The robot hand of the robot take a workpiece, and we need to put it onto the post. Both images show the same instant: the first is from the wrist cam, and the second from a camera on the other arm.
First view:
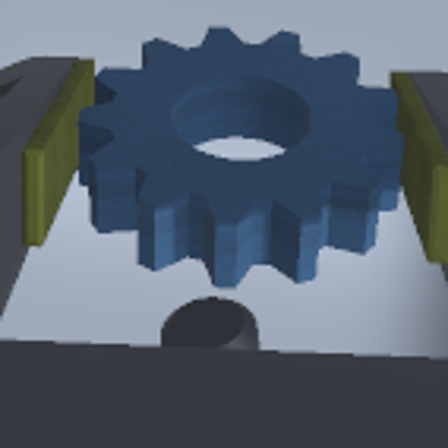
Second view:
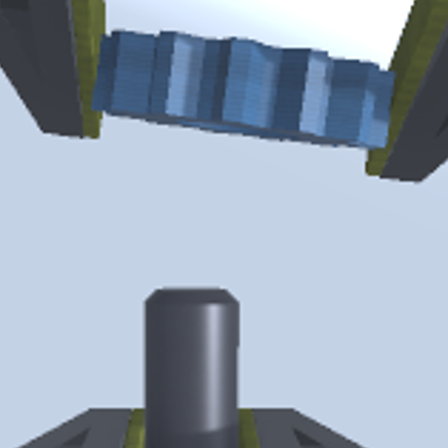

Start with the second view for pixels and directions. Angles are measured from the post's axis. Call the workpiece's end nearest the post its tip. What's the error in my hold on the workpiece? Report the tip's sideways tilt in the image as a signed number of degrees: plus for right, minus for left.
-7°
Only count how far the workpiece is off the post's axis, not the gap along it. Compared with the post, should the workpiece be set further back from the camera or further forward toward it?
Further forward
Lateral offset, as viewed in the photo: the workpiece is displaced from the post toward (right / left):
Right
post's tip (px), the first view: (207, 322)
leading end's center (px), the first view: (239, 179)
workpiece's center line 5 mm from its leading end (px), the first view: (240, 137)
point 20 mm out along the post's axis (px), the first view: (183, 165)
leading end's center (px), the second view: (238, 129)
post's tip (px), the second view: (191, 289)
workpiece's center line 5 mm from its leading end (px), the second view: (244, 80)
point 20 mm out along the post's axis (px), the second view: (191, 92)
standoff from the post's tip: 16.4 mm
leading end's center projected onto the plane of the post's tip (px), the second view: (237, 288)
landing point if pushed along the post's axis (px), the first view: (255, 305)
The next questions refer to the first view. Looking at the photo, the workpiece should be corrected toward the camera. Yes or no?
Yes
